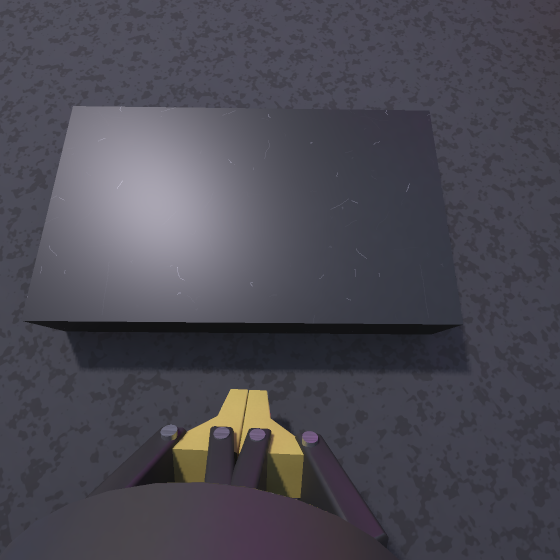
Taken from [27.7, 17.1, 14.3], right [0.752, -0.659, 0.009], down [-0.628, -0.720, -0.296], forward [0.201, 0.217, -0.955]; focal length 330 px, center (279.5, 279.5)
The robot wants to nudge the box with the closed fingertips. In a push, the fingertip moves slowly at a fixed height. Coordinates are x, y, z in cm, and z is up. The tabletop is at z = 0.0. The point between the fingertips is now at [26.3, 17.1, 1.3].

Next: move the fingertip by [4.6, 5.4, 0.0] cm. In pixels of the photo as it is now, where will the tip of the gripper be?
[251, 232]

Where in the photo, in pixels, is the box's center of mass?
[250, 219]

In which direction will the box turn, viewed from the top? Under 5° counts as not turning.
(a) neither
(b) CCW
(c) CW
a
